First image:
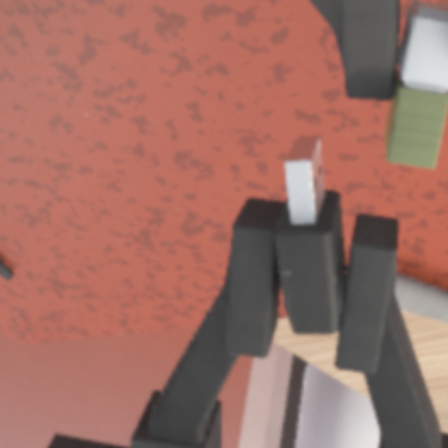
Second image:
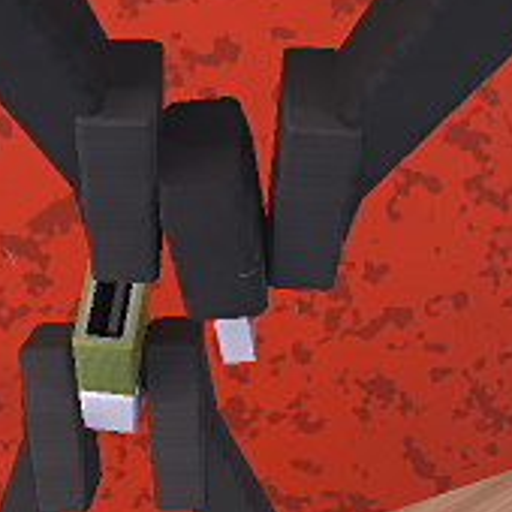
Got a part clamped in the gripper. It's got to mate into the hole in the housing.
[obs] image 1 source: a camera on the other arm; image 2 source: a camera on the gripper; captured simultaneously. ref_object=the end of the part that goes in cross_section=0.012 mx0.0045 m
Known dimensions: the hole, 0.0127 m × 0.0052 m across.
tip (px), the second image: [240, 329]
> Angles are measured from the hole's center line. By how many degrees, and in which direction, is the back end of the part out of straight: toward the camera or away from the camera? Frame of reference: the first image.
6°, away from the camera
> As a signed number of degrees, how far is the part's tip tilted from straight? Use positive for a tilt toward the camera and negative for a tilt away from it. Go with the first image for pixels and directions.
+6°
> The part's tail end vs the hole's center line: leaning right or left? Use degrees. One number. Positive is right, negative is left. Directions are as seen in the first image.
+12
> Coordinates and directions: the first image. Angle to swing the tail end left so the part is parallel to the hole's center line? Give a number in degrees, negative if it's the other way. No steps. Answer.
+12
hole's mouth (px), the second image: [111, 300]
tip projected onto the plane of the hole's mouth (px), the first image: [303, 141]
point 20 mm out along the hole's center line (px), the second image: [104, 211]
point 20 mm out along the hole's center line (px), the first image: [388, 251]
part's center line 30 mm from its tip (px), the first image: [317, 292]
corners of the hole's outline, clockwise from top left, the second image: [100, 262], [136, 266], [122, 339], [85, 335]
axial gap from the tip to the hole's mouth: 1.1 mm
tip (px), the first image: [302, 148]
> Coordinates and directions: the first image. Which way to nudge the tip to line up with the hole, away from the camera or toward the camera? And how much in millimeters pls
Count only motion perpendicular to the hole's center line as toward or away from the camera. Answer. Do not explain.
away, 4.0 mm
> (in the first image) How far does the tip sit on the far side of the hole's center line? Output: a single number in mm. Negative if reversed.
-4.0
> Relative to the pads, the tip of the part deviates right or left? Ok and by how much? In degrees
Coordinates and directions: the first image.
left, 11 degrees
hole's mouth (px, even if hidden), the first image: [407, 151]
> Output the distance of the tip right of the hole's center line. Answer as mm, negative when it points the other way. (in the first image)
-18.5
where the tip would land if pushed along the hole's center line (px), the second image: [240, 333]
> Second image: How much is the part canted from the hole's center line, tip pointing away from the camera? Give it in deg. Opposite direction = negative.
-7
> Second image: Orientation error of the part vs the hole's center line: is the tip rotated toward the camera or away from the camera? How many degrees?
toward, 7 degrees
